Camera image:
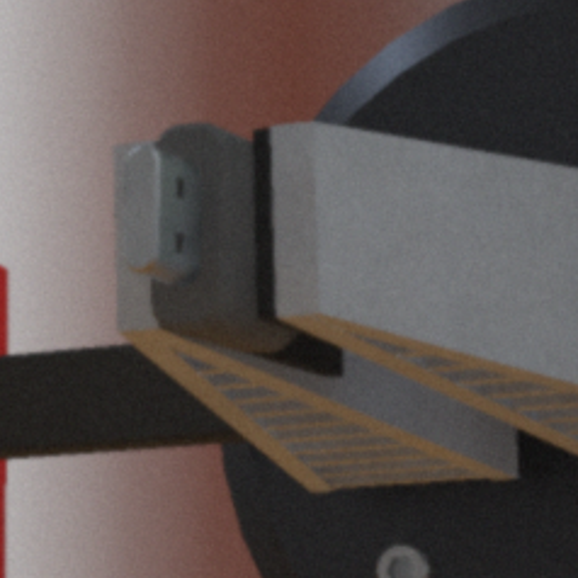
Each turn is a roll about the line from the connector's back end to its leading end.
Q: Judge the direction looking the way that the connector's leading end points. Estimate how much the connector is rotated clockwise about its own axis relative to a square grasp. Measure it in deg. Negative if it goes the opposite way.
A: -3
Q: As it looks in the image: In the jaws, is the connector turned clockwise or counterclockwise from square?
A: Clockwise
